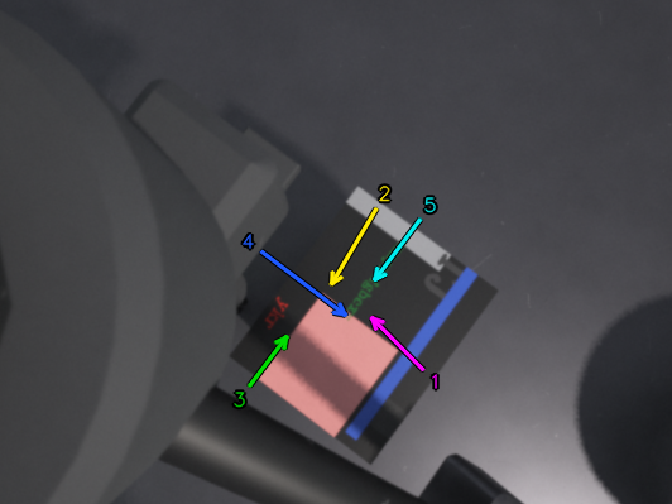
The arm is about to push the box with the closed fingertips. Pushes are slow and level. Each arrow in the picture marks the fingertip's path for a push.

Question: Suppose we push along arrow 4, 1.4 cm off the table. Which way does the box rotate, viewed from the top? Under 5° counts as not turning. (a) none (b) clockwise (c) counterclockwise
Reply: a
